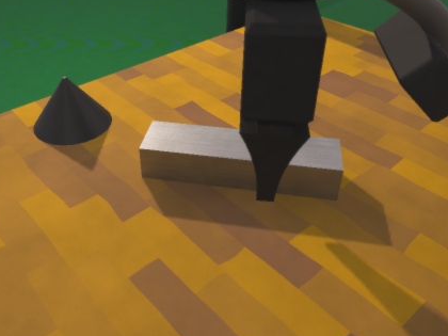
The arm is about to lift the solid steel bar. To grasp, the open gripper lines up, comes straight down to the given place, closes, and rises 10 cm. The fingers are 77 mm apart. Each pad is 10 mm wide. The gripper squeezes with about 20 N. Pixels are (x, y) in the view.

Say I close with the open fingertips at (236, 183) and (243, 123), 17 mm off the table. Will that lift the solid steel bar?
Yes
